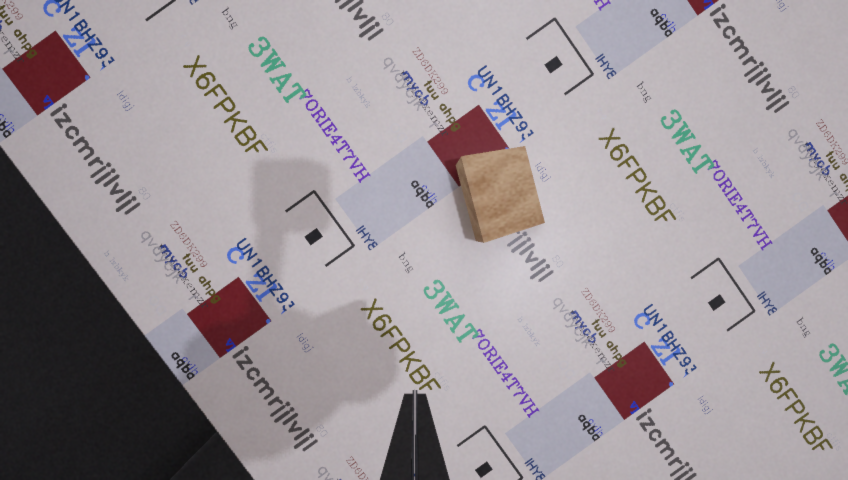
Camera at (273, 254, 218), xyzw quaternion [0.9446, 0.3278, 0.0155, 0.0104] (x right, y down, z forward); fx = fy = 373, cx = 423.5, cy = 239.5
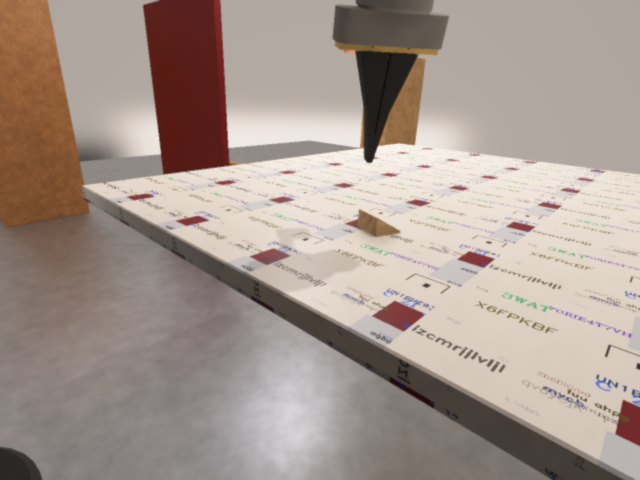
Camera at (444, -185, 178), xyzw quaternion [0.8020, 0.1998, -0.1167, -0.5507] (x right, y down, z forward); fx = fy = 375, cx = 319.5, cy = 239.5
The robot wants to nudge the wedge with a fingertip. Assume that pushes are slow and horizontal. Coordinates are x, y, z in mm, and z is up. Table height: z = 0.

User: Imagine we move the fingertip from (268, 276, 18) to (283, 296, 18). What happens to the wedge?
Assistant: It slides, and turns clockwise by about 15° (seen from above).
